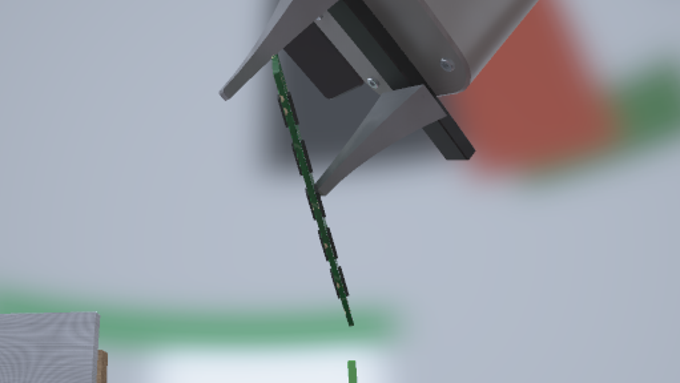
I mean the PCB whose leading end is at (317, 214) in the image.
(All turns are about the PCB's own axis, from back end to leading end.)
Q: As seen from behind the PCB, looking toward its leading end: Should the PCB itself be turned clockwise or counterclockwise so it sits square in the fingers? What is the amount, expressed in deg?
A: 25° clockwise
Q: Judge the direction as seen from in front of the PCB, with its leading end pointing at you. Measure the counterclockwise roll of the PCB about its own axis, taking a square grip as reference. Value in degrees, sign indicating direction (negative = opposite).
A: -25
